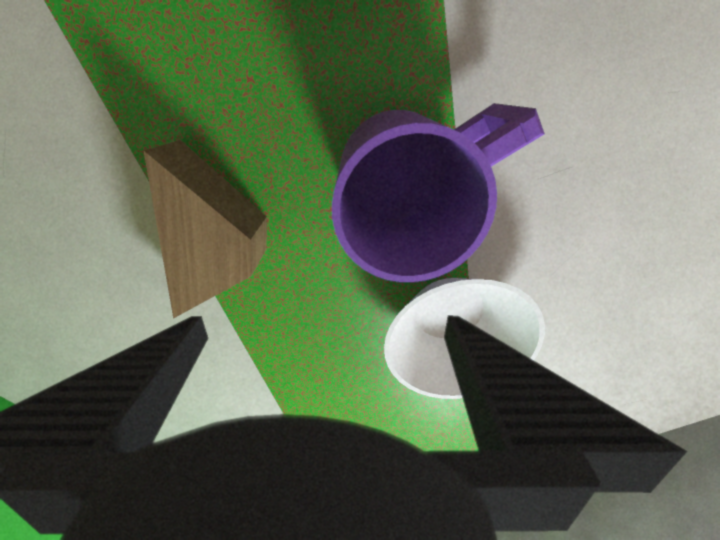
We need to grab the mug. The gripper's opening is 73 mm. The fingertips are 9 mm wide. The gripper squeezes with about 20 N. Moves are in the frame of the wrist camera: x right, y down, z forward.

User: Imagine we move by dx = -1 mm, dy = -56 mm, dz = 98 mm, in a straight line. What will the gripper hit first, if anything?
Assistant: The mug
